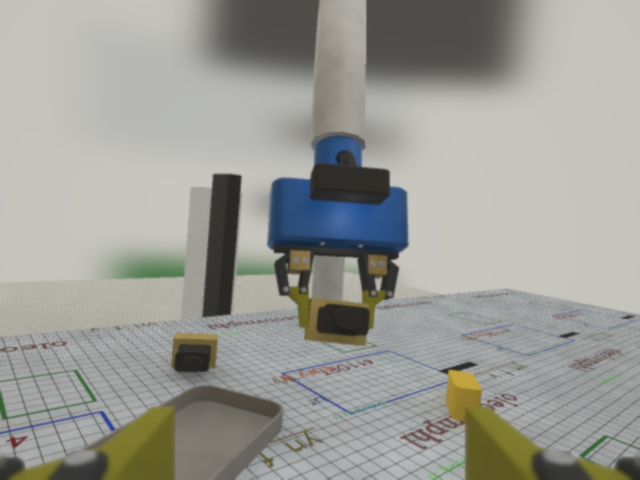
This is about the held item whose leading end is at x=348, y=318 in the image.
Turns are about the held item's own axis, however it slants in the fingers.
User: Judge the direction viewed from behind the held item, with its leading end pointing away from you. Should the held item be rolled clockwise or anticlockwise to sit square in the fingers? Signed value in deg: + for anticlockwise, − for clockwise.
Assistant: -4
